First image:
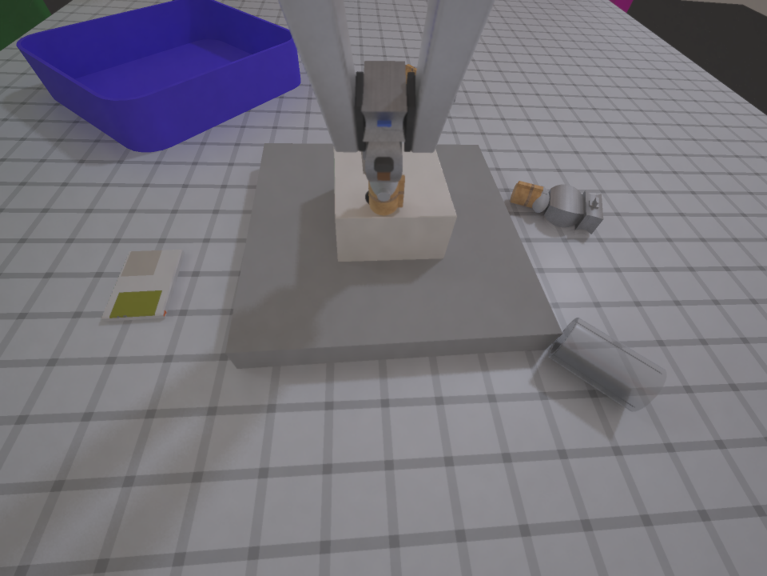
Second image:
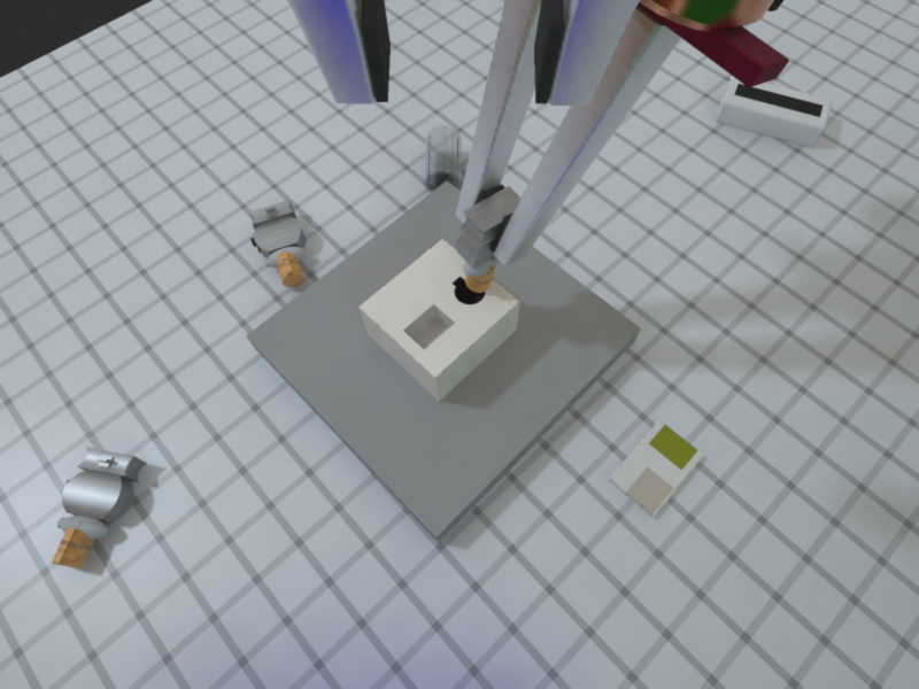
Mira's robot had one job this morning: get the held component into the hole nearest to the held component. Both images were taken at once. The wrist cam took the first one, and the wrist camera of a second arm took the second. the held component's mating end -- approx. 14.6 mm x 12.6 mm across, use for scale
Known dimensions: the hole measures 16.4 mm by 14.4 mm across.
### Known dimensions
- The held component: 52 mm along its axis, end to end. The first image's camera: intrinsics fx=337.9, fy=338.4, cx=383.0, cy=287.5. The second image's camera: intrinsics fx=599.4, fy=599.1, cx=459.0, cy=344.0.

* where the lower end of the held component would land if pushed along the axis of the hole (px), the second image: (478, 283)
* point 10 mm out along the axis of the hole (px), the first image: (383, 178)
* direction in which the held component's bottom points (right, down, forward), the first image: [0.00, 0.47, 0.88]

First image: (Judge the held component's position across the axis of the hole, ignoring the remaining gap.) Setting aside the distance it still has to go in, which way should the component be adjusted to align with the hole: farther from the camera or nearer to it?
Farther

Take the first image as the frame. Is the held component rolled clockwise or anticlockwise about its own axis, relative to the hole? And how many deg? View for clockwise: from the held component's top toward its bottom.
6 degrees clockwise
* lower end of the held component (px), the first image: (383, 204)
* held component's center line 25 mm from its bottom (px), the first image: (384, 158)

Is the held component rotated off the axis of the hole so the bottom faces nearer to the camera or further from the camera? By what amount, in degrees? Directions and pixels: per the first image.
8 degrees further

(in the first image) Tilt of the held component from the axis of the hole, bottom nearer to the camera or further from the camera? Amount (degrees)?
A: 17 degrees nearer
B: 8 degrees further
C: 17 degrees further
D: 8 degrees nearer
B
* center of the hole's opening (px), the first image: (381, 197)
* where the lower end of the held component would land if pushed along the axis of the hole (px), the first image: (383, 206)
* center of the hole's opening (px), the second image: (469, 291)
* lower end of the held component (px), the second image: (478, 282)
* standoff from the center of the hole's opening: 1.0 mm

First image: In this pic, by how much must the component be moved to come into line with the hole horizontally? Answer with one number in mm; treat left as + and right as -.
+1.1 mm

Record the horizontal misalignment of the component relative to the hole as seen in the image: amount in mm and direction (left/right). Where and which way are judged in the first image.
1.1 mm right

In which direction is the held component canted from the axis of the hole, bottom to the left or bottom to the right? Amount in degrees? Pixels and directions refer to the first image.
3 degrees right

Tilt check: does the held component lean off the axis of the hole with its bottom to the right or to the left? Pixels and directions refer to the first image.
right
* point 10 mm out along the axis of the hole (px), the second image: (469, 279)
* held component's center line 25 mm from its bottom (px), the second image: (486, 250)

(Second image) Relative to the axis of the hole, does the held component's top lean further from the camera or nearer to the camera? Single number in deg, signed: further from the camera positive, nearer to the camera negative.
2

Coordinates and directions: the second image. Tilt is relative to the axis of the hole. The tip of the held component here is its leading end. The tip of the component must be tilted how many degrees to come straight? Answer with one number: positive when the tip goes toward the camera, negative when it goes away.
-2°

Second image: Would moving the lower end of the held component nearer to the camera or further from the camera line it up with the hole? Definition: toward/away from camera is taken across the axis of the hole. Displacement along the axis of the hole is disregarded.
nearer
